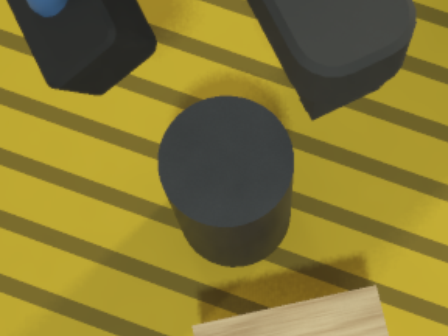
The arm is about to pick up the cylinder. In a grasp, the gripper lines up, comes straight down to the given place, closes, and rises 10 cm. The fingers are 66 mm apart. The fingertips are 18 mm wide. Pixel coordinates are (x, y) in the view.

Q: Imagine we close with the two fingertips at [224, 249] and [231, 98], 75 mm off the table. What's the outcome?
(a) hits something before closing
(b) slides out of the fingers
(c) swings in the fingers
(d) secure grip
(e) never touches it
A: d
